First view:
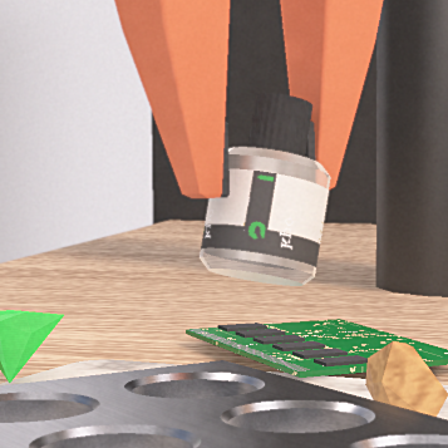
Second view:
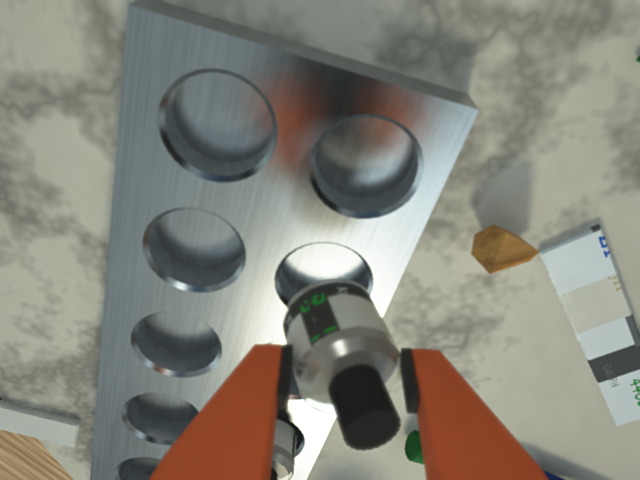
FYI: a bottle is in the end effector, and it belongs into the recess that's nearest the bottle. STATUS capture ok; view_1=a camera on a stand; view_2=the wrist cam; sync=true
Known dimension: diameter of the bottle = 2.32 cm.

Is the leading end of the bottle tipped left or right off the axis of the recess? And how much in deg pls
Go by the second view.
left, 15°

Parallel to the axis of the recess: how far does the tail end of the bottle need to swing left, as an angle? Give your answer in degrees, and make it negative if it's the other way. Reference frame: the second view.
15

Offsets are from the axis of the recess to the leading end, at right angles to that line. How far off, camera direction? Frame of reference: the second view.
11.7 mm too close to the camera.

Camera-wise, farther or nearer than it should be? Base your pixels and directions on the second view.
Nearer

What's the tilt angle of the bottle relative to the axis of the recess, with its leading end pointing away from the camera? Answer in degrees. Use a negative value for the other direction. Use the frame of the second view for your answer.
1

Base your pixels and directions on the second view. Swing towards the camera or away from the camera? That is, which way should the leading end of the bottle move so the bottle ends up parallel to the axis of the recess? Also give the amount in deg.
towards, 1°
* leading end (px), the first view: (255, 277)
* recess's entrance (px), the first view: (298, 415)
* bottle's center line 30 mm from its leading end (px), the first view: (279, 130)
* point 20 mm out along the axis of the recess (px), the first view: (298, 314)
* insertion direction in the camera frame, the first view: [-0.01, 0.99, 0.12]
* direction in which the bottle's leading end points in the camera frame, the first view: [-0.15, 0.98, -0.10]
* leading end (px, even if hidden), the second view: (326, 311)
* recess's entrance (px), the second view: (324, 283)
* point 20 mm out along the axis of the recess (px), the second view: (322, 328)
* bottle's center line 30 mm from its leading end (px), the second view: (362, 405)
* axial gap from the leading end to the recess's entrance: 0.0263 m
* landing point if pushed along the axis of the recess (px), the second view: (327, 251)
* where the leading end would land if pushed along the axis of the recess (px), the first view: (256, 407)
